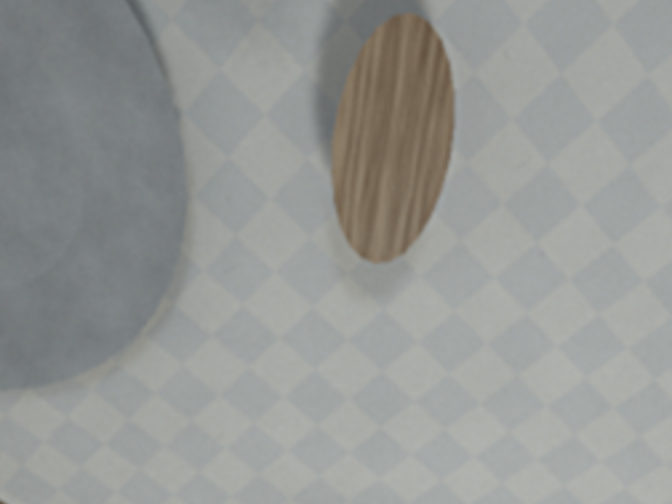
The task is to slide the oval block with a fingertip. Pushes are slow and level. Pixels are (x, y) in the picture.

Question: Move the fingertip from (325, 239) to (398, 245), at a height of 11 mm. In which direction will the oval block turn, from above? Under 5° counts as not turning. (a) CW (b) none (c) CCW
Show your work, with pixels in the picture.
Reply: In the picture, it goes mostly right.
The center of mass is at (392, 143).
The push's line passes below the center of mass.
Pushing right, below the center of mass, turns it counterclockwise.
Answer: c
